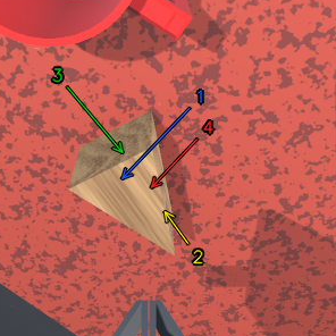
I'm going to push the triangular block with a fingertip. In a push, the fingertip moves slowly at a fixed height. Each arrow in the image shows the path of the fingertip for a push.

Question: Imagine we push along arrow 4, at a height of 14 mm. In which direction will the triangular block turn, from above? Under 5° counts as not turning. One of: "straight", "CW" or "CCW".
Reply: CW
